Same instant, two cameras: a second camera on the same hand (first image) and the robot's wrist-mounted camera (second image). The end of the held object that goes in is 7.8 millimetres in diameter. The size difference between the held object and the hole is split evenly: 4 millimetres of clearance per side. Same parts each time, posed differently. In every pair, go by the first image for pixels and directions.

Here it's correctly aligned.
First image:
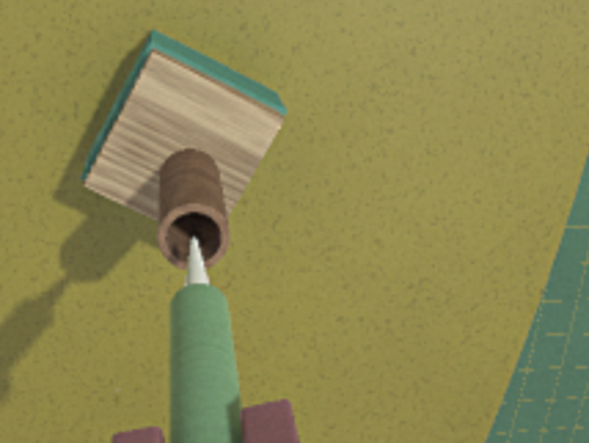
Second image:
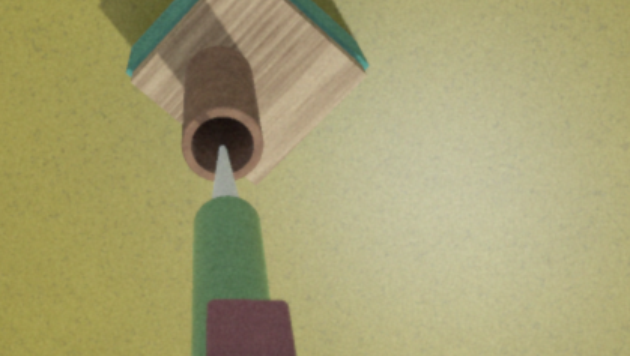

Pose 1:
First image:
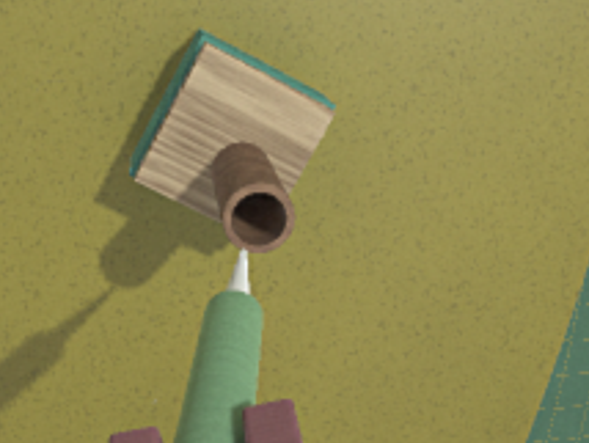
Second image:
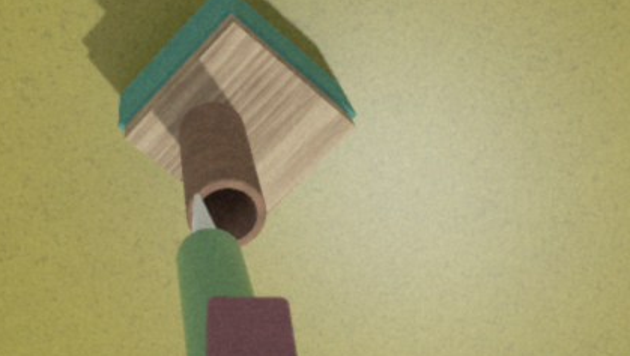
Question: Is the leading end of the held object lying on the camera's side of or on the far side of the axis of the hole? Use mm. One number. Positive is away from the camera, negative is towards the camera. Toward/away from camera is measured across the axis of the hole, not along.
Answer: 7.2
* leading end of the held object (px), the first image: [243, 252]
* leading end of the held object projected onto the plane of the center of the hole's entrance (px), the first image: [243, 250]

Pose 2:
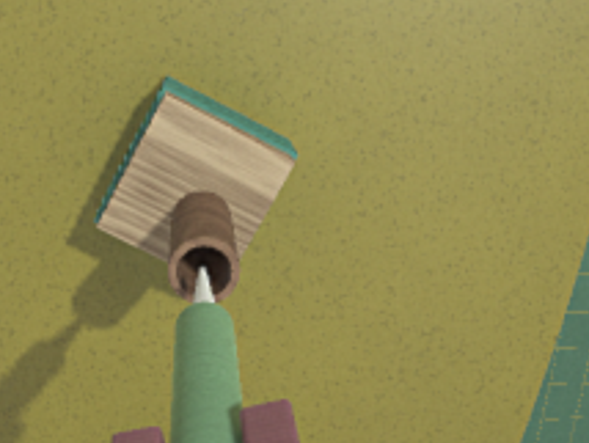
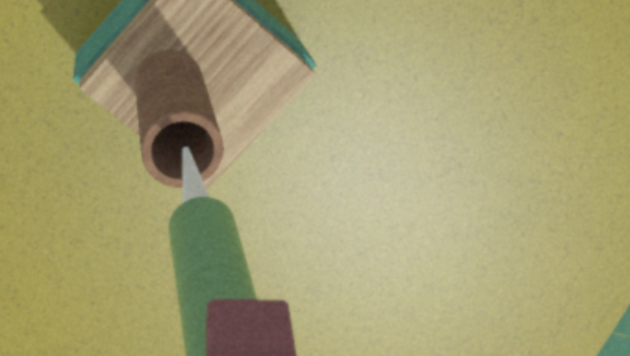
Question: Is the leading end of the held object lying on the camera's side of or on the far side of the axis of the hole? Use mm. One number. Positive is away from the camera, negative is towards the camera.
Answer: -0.7
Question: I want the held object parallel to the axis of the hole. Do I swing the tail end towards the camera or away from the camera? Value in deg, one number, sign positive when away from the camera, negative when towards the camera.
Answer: 0
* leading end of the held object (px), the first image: [202, 270]
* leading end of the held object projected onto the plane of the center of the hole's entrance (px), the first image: [202, 269]

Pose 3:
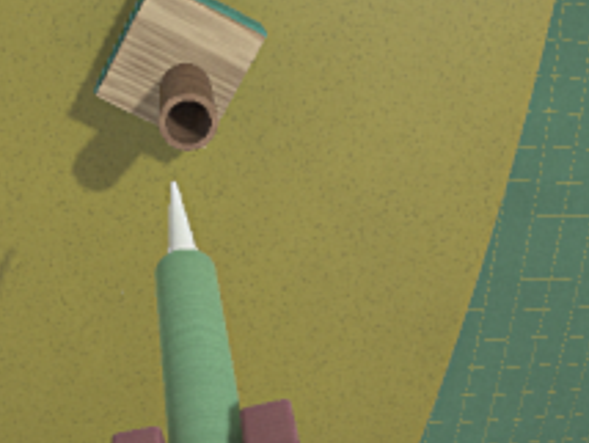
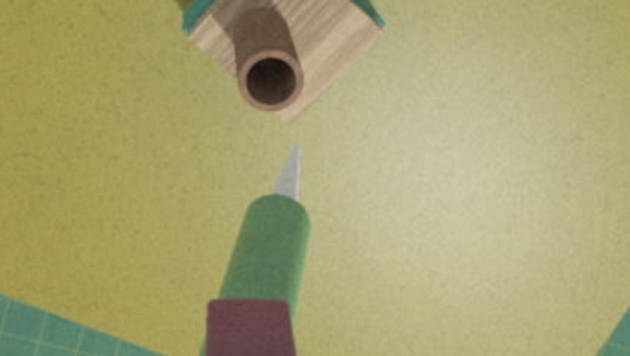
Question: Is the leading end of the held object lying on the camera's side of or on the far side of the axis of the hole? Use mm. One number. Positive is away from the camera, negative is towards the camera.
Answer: -0.6
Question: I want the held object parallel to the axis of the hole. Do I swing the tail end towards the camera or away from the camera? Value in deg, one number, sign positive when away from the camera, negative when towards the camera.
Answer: -11
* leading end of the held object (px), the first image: [173, 184]
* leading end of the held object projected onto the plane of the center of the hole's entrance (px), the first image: [172, 121]

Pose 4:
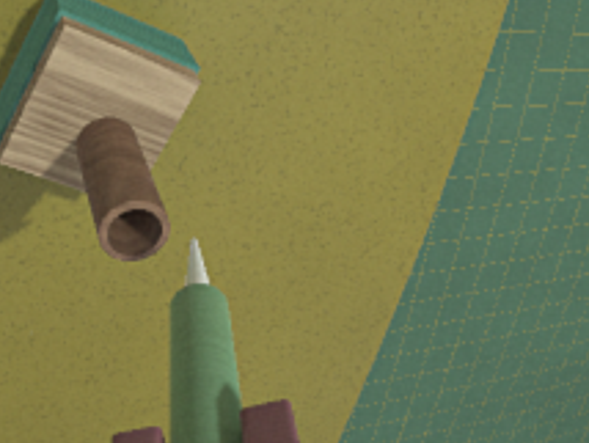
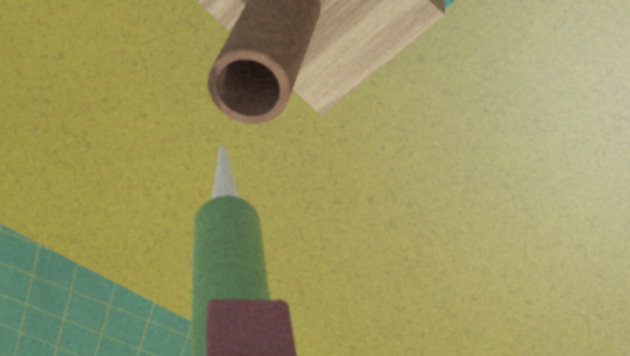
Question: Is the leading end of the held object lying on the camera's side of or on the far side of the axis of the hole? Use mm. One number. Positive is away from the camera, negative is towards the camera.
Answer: 6.1
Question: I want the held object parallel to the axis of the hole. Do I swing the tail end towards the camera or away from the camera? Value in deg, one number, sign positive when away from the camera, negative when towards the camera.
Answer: 15
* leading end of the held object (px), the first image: [194, 240]
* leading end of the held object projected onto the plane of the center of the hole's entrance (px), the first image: [189, 230]

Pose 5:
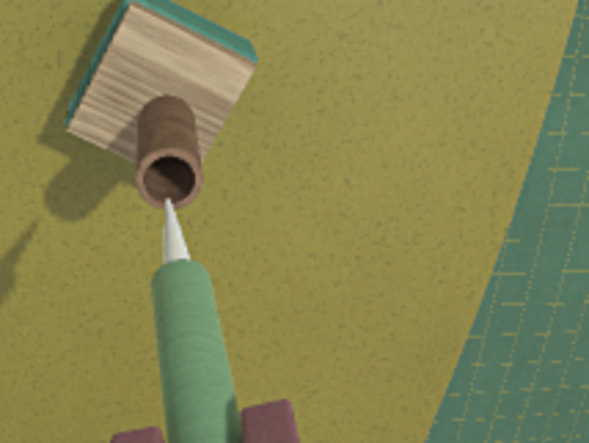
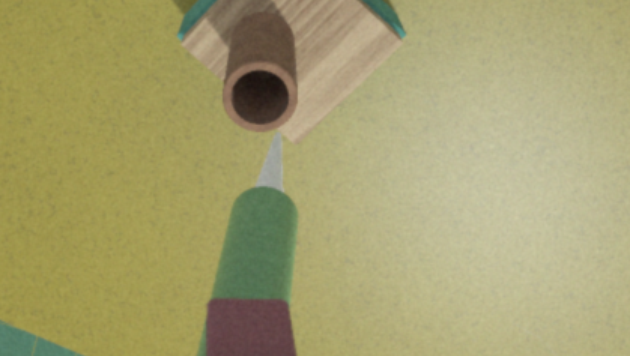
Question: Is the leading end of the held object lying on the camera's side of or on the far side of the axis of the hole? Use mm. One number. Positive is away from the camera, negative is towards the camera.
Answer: -4.8
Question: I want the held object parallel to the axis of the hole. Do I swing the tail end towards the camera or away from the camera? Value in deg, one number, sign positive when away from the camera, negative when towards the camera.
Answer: -3
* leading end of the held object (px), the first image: [167, 201]
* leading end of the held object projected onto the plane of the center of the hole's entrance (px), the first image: [166, 165]
